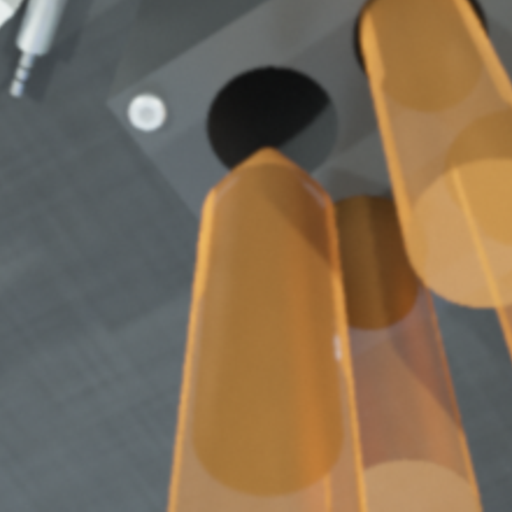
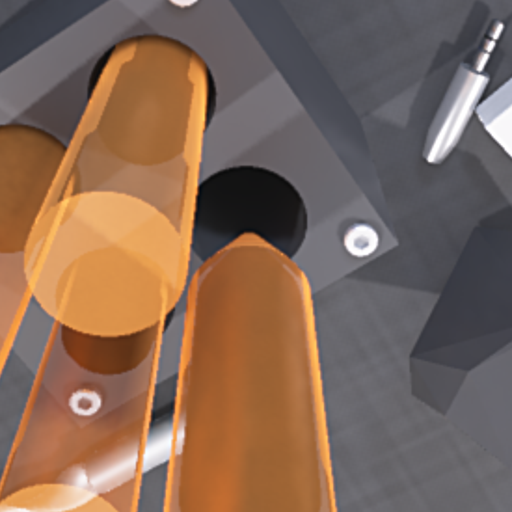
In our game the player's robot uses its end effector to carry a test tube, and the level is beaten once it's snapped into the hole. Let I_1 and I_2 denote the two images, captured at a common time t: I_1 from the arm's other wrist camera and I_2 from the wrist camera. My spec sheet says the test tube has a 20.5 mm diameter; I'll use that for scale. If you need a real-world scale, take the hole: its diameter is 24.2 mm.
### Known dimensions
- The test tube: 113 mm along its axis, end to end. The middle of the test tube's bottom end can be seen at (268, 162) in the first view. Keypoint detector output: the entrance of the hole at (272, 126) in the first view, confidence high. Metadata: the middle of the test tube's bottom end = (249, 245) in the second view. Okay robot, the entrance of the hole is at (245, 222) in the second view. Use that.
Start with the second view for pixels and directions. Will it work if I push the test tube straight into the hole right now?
Yes. It's lined up and straight, so guide it straight in.
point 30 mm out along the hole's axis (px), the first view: (272, 216)
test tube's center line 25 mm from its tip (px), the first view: (268, 245)
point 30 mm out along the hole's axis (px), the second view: (245, 307)
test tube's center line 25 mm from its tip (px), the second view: (249, 323)
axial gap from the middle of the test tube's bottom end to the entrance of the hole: 11.2 mm
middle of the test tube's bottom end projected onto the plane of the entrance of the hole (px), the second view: (248, 217)
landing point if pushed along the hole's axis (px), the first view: (268, 131)
